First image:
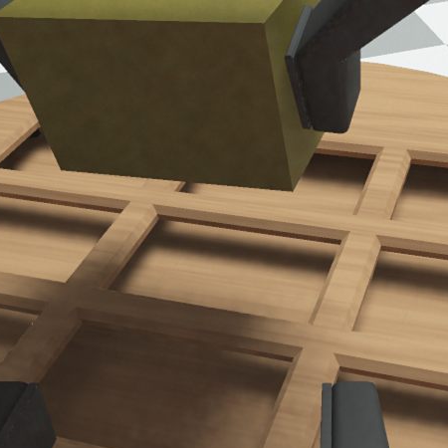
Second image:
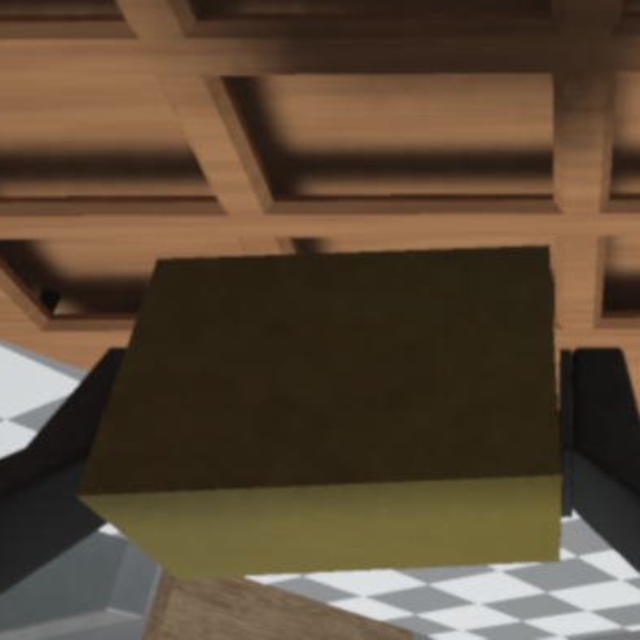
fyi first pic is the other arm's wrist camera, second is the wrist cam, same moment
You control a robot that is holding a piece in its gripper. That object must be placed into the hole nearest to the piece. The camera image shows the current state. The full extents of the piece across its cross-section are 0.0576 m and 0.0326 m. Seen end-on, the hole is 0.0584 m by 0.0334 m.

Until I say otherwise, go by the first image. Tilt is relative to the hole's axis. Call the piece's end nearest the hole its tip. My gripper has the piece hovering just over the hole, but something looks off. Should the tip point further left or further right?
Further left.
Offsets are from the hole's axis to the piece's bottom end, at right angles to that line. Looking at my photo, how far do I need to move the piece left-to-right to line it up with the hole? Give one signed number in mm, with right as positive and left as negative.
-1 mm
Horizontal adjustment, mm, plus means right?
-1 mm
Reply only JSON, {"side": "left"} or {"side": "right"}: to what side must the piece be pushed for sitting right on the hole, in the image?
{"side": "left"}
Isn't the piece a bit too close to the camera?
No
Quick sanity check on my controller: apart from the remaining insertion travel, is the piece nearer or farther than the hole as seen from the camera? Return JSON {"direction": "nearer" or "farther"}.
{"direction": "farther"}
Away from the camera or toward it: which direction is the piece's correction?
Toward the camera.
